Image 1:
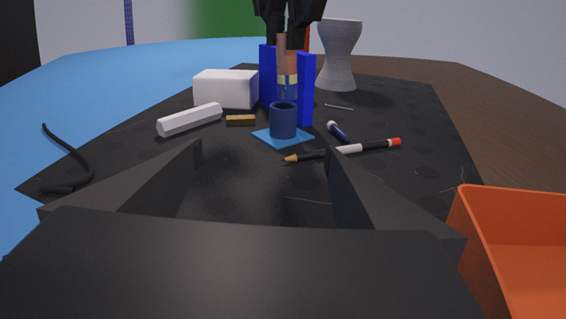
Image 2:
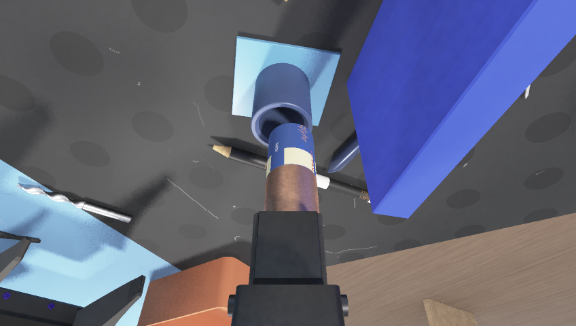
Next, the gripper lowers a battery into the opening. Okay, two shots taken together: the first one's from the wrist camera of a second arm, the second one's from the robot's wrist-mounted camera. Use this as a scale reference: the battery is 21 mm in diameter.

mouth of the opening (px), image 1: (283, 105)
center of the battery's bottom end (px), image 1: (287, 98)
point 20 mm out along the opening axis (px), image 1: (284, 87)
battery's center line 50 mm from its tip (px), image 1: (286, 51)
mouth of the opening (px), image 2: (281, 127)
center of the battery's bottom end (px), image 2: (291, 140)
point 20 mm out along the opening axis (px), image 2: (281, 157)
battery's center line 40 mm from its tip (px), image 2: (291, 206)
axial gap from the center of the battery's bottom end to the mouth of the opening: 7.2 mm
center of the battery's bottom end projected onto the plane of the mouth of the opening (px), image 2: (291, 130)
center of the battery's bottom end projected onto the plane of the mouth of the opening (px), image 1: (287, 104)

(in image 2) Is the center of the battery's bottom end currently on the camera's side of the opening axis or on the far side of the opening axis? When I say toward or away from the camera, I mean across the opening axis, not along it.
far side

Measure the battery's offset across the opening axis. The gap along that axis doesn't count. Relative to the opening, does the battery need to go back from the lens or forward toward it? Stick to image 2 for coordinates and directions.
Forward toward the lens, 1.5 mm.

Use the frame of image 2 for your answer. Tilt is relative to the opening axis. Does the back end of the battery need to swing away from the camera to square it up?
Yes

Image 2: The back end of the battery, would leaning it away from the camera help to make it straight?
Yes

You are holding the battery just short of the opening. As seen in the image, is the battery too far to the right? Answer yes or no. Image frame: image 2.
Yes

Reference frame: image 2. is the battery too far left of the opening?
no
